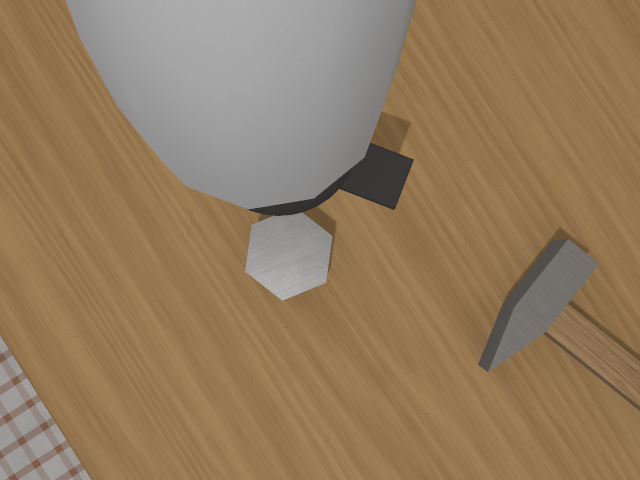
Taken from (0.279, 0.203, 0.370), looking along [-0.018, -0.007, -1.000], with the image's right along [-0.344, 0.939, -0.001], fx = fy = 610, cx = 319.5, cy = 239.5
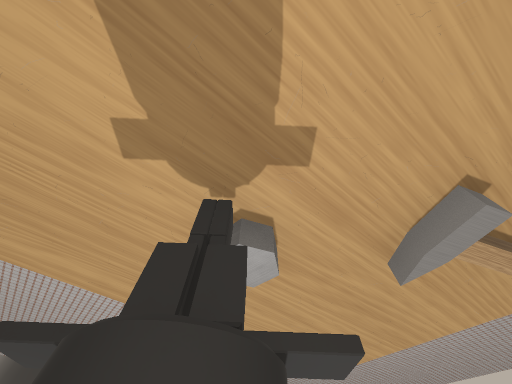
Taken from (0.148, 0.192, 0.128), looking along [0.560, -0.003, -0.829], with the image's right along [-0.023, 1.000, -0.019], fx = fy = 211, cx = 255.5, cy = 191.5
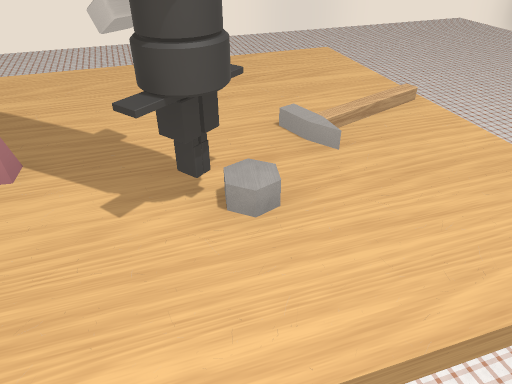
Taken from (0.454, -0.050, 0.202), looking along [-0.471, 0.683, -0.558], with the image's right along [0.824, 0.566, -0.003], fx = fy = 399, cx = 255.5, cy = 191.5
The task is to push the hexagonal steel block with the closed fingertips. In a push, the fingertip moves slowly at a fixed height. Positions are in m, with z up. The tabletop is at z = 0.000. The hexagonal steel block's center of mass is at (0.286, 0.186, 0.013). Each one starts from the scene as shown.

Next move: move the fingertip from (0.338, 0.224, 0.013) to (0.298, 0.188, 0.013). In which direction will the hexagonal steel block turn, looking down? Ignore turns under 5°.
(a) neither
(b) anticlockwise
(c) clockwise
c

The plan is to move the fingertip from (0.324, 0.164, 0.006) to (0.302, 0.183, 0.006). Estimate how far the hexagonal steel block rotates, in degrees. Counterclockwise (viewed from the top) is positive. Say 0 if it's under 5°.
17

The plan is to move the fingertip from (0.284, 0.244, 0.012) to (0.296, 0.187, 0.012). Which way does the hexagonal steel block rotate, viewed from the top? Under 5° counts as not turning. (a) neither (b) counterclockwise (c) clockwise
c

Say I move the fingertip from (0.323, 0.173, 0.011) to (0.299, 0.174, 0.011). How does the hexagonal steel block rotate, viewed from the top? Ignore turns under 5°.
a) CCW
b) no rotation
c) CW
c

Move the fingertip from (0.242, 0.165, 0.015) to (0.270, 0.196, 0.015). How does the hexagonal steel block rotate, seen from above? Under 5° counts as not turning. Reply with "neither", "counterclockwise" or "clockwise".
clockwise

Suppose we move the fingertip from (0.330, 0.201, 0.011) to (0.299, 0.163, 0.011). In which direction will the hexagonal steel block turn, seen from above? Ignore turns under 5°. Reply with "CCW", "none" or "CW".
CW

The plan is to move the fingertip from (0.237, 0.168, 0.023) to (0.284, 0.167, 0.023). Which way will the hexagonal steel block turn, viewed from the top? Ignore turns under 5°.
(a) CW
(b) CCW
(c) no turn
b
